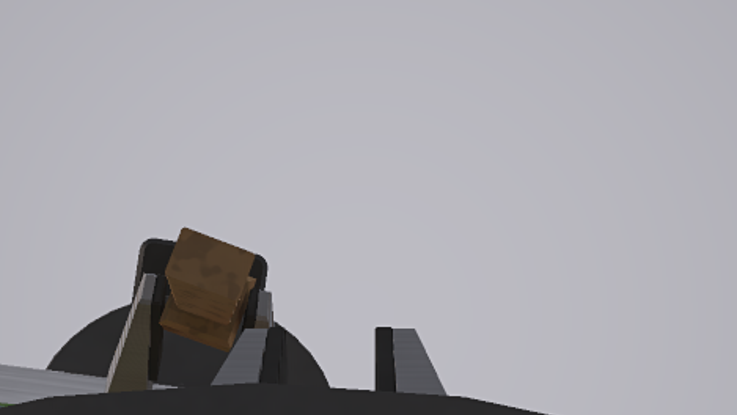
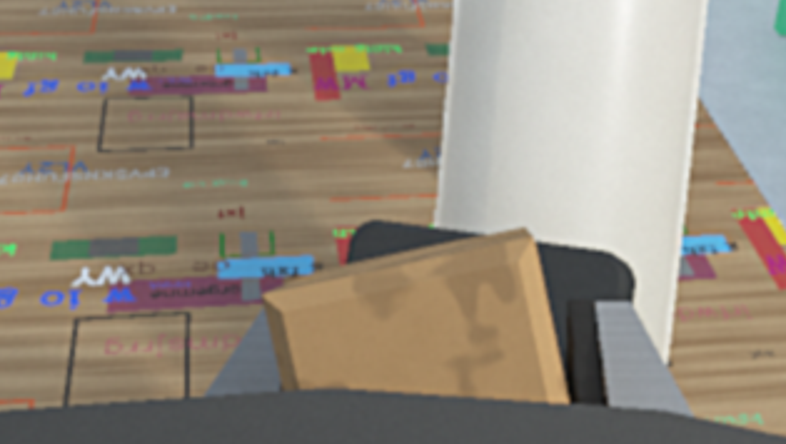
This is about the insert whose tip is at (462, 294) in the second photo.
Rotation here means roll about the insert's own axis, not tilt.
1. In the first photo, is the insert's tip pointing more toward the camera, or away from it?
toward

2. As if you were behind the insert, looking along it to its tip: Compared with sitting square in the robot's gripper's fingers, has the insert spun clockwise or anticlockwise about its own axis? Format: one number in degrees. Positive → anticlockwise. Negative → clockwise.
12
